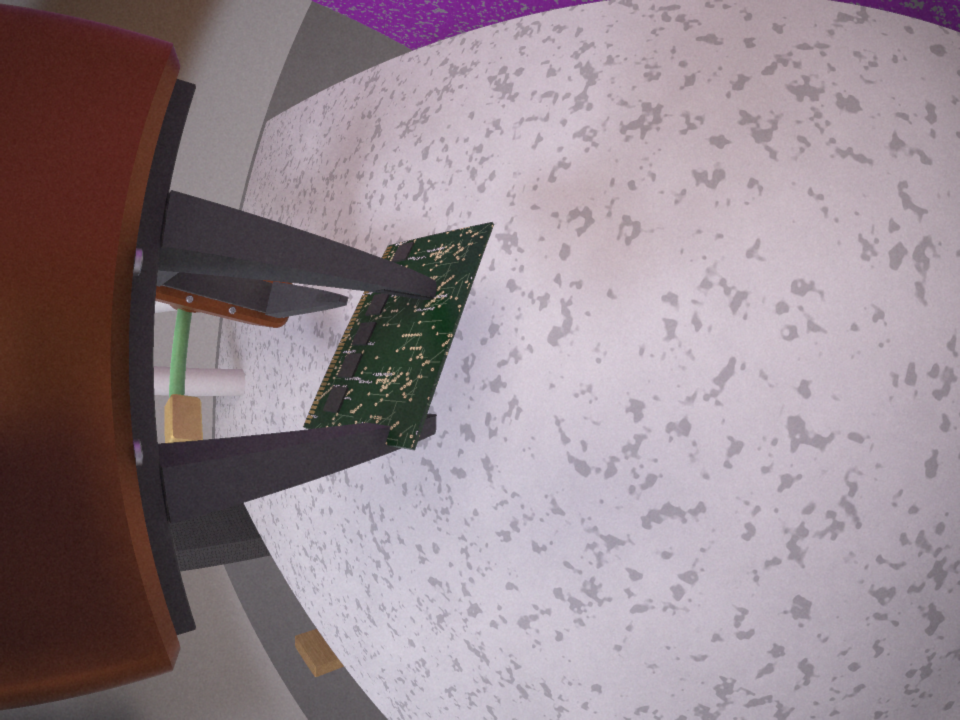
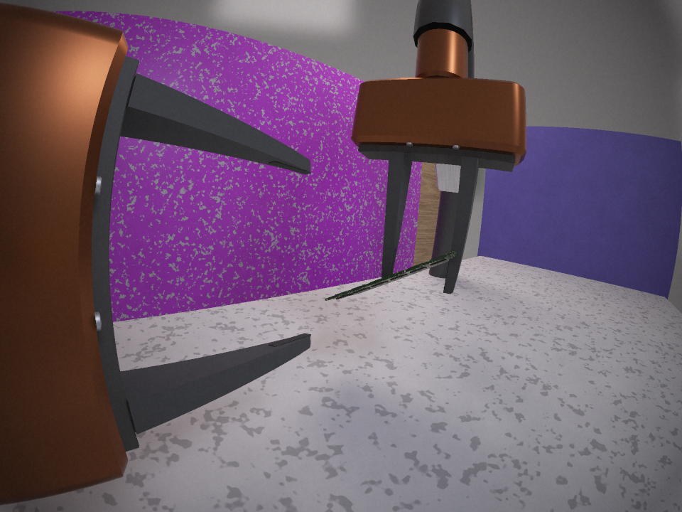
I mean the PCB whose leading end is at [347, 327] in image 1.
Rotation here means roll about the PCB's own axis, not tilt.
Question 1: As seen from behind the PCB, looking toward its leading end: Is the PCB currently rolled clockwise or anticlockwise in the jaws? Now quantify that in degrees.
30 deg clockwise
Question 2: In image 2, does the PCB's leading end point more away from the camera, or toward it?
Toward
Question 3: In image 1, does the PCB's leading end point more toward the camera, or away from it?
Away
